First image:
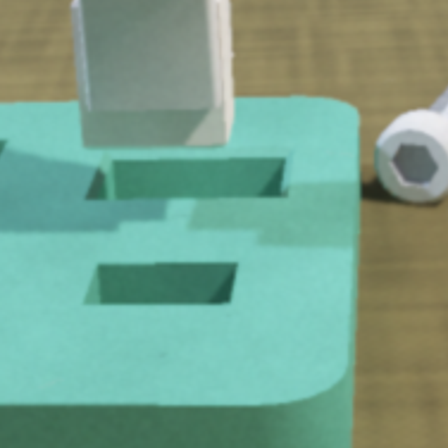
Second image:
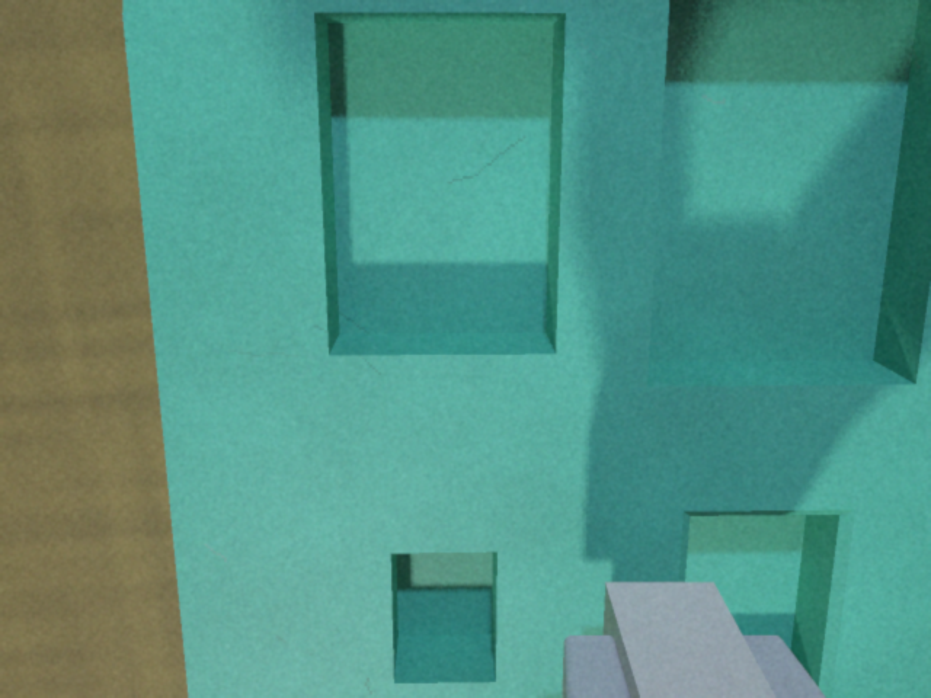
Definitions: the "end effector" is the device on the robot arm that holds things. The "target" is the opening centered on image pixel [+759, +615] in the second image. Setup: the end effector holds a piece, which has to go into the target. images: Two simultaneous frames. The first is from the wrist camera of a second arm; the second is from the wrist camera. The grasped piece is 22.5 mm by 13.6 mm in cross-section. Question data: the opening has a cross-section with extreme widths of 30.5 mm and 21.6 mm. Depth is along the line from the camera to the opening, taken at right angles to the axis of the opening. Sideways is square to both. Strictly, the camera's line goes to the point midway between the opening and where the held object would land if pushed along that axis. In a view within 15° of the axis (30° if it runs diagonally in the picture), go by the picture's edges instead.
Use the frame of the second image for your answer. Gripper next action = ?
Move the piece 15.5 mm right and 11.1 mm away from the camera. Then slide it straight in.
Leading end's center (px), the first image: (159, 136)
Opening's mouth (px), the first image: (192, 172)
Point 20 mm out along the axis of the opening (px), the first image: (185, 59)
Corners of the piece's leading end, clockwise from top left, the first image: (100, 124), (227, 121), (221, 148), (89, 150)
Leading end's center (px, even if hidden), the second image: (652, 656)
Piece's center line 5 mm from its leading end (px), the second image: (661, 680)
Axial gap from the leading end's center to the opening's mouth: 13.2 mm
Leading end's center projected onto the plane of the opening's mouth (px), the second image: (631, 601)
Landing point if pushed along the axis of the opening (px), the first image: (164, 214)
